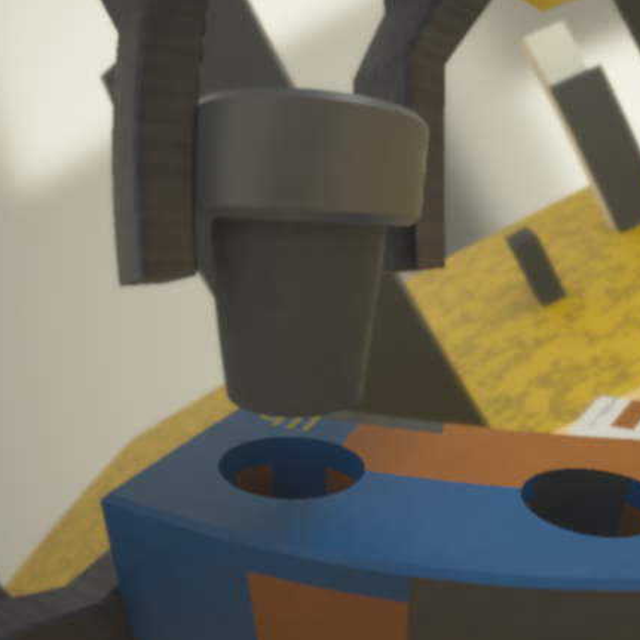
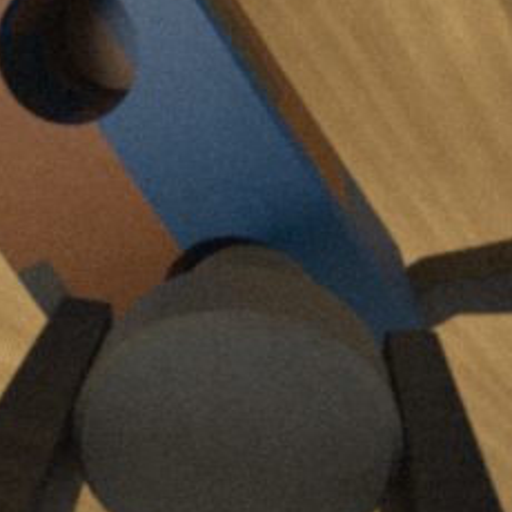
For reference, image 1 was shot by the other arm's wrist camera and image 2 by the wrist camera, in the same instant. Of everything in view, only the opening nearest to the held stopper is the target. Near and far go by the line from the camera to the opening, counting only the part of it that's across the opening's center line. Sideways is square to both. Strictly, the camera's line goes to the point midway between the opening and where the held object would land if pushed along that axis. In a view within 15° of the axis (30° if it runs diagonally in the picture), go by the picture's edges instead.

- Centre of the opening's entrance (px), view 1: (291, 464)
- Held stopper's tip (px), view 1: (294, 391)
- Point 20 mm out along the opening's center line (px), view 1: (293, 313)
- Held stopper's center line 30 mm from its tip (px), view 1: (307, 123)
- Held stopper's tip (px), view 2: (250, 308)
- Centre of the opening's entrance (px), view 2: (234, 303)
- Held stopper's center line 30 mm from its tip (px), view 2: (235, 452)
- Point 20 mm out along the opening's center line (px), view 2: (215, 378)
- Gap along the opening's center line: 12 mm
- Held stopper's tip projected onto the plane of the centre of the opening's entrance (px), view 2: (257, 270)
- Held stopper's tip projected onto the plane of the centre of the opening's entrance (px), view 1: (295, 484)
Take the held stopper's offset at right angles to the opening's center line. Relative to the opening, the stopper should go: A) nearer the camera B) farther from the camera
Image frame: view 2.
B
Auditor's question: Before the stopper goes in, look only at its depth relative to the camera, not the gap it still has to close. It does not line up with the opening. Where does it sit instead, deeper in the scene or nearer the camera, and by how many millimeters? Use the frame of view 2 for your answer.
Nearer the camera, 6 mm
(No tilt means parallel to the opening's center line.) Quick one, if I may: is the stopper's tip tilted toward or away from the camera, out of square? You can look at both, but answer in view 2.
Away
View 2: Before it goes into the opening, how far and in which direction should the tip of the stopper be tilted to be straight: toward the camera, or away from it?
2° toward the camera
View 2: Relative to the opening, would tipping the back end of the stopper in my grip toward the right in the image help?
No
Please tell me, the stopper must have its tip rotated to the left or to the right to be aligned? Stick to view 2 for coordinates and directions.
To the right.
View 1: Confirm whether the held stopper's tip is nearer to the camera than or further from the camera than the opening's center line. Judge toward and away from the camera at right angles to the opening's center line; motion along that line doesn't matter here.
Nearer
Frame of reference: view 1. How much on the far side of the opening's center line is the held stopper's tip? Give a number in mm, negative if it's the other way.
-6
